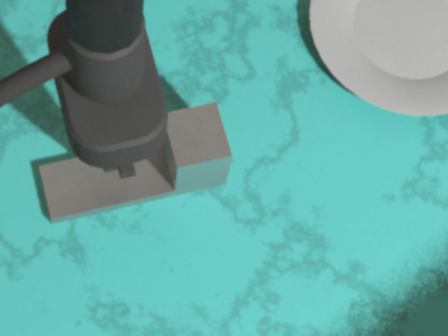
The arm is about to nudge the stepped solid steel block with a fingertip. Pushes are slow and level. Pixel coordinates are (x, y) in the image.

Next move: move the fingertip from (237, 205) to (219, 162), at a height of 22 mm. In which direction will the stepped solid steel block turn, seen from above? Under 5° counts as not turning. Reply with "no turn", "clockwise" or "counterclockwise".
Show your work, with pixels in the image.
In the image, it goes mostly up.
The center of mass is at (167, 159).
The push's line passes right of the center of mass.
Pushing up, right of the center of mass, turns it counterclockwise.
Answer: counterclockwise
